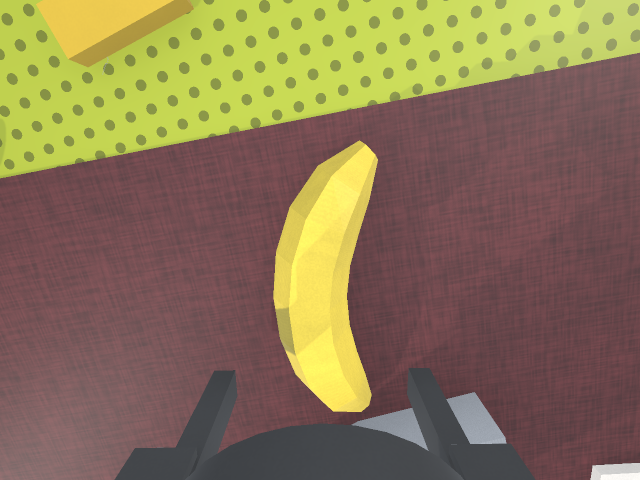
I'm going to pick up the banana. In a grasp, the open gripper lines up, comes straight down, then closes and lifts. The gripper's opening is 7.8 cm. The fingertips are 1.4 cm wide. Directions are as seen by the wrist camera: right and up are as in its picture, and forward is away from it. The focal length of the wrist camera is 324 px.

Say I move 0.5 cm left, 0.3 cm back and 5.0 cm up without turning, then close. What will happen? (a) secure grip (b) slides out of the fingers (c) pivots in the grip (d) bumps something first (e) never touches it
a
